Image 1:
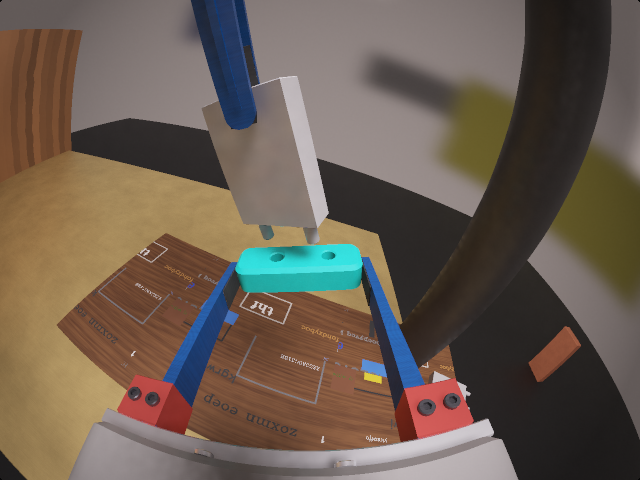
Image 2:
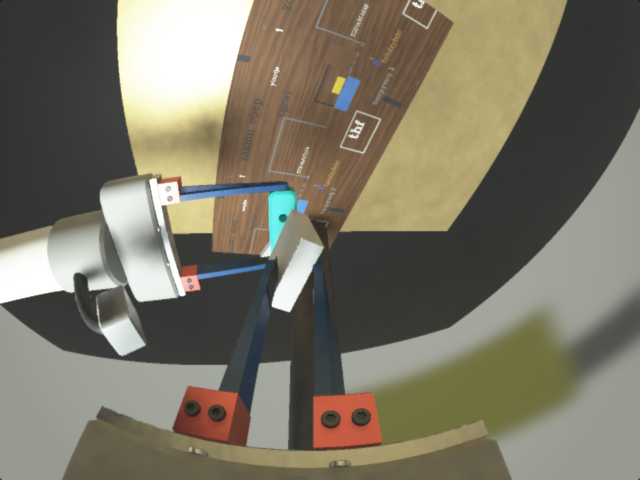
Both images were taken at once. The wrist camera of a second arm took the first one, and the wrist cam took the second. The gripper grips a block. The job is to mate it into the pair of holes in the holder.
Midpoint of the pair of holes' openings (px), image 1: [302, 255]
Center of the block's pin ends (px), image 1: [289, 239]
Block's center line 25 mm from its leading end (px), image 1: [276, 197]
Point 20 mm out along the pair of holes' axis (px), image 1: [299, 224]
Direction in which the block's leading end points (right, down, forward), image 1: [0.20, 0.81, 0.56]
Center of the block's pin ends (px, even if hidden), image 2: [286, 232]
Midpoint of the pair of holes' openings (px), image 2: [283, 232]
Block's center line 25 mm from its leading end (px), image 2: [288, 243]
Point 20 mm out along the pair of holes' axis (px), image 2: [285, 244]
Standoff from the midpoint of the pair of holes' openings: 10.2 mm
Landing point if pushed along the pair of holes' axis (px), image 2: [285, 226]
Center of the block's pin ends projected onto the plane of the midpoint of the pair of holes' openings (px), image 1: [291, 254]
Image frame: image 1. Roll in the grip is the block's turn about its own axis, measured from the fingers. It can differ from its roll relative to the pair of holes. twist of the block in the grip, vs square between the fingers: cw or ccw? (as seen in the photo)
cw
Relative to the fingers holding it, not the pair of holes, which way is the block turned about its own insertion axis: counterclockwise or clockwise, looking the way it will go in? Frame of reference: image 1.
Clockwise
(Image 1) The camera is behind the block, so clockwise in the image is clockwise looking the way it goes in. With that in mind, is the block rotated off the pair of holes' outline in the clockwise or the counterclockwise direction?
It's rotated off in the clockwise direction.
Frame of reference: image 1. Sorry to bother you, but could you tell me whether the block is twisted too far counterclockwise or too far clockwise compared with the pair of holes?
Clockwise
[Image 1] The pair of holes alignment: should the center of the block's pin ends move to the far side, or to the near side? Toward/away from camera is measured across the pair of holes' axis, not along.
Near side
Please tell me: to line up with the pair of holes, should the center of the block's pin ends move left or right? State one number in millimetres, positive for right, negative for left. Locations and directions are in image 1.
5.7
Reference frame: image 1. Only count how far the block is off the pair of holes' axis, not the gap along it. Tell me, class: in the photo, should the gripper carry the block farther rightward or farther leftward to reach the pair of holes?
It should carry it farther rightward.
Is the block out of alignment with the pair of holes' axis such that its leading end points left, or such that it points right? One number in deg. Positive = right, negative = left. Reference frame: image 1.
9.6
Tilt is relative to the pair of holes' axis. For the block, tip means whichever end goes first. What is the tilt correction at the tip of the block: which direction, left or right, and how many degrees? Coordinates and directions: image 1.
Left, 9.6°
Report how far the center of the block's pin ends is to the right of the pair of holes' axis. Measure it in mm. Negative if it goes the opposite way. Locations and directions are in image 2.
2.5
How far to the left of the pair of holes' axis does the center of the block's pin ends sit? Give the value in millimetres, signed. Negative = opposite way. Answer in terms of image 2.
-2.5
